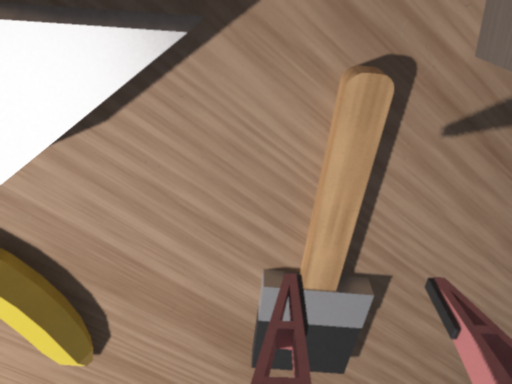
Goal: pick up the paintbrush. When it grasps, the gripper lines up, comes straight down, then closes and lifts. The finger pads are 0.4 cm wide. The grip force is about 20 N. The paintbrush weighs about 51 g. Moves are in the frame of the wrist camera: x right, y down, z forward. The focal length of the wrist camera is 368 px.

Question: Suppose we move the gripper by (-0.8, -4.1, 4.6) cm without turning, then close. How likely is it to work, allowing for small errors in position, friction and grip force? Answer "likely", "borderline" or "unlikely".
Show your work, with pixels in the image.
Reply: Open fingertips: (270, 158) and (358, 160)
Their height above the table: 0.7 cm
Way in: a finger hits the paintbrush at (360, 169).
Answer: unlikely

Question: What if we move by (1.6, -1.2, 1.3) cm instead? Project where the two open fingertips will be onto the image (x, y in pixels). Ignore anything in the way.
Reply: (342, 235) and (454, 237)

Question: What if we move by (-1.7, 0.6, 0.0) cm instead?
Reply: (246, 298) and (370, 301)

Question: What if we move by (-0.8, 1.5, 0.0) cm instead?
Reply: (276, 329) and (400, 332)

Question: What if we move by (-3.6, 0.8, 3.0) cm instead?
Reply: (197, 280) and (295, 282)

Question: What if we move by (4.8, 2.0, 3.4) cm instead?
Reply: (410, 308) and (506, 310)

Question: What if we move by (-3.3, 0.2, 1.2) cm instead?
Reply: (200, 276) and (312, 279)

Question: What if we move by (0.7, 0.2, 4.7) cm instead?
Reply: (304, 257) and (392, 260)

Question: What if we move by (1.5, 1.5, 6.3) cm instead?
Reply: (315, 278) and (395, 280)
